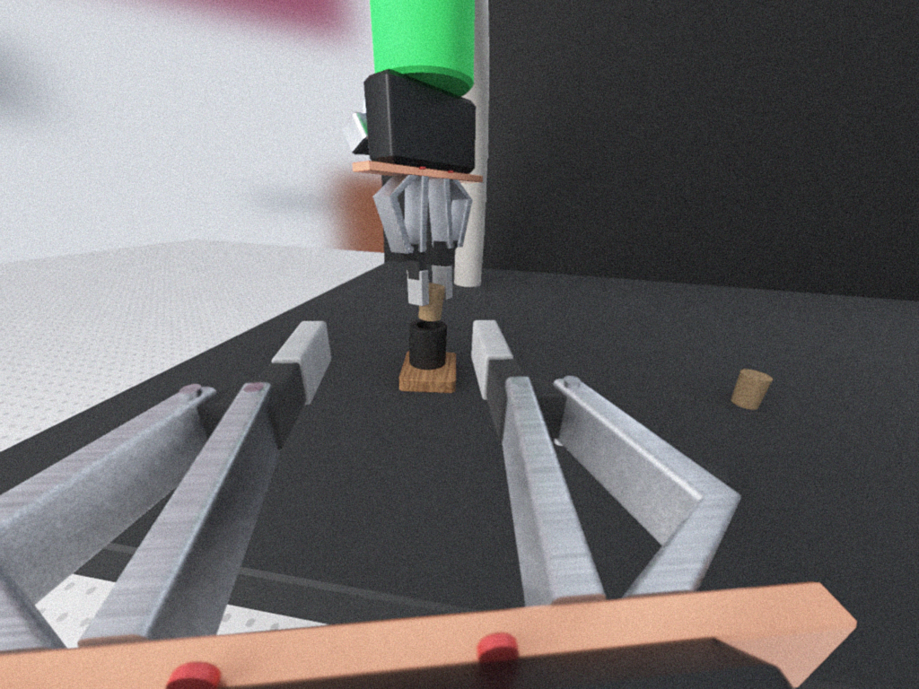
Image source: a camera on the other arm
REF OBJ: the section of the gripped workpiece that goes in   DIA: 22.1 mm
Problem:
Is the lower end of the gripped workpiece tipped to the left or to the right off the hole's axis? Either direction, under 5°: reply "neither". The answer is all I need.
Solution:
neither

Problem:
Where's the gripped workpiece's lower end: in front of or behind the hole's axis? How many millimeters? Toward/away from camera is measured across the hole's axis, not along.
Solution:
Hard to tell from this view: probably between 4.0 mm in front and 8.0 mm behind. A closer look or another angle would help.
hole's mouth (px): (428, 325)
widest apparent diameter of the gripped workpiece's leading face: 22 px
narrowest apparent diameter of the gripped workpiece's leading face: 7 px
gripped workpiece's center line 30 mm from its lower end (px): (432, 286)
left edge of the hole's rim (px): (416, 324)
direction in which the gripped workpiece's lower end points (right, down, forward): [-0.10, 0.91, 0.39]
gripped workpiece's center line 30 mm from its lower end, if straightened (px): (430, 286)
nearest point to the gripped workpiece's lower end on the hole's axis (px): (428, 316)
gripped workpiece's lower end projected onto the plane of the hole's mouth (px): (429, 325)
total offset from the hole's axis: 1.8 mm
